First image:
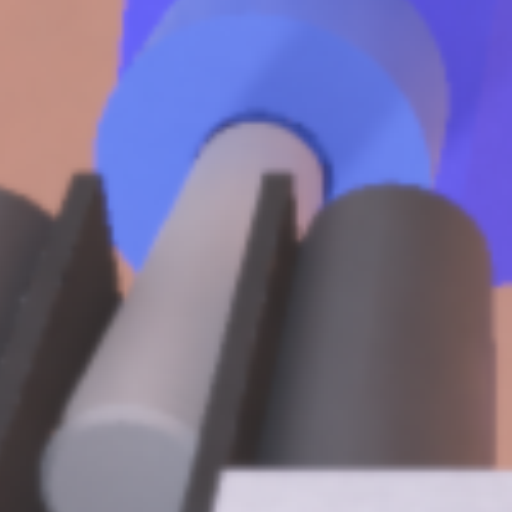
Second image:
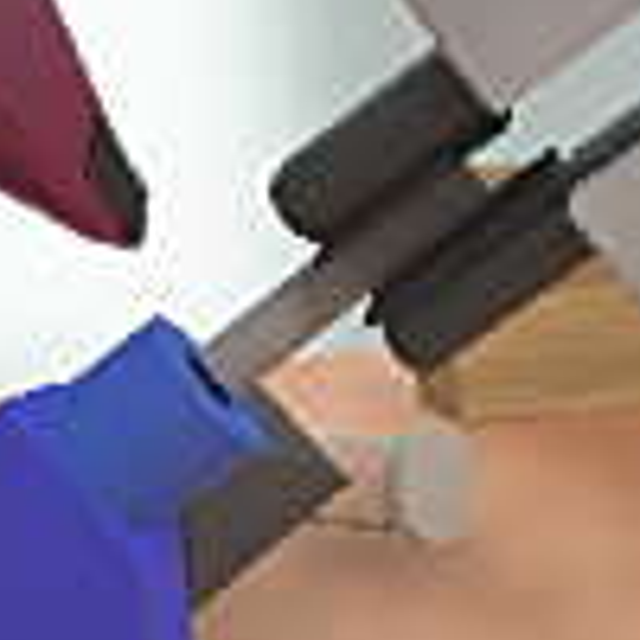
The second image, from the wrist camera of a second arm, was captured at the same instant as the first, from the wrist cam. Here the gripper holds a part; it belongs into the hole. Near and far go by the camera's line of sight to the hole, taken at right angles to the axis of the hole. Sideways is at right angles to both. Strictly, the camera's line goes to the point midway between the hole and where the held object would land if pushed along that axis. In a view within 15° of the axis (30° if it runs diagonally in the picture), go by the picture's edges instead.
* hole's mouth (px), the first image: (262, 179)
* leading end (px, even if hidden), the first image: (260, 182)
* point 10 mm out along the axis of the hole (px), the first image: (240, 232)
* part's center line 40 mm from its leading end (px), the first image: (146, 449)
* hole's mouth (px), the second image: (209, 380)
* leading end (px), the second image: (215, 374)
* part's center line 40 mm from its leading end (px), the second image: (449, 191)
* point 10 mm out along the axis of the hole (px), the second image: (267, 334)
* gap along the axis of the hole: 1 mm
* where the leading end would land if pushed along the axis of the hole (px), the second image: (209, 380)
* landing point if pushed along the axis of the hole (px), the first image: (262, 176)
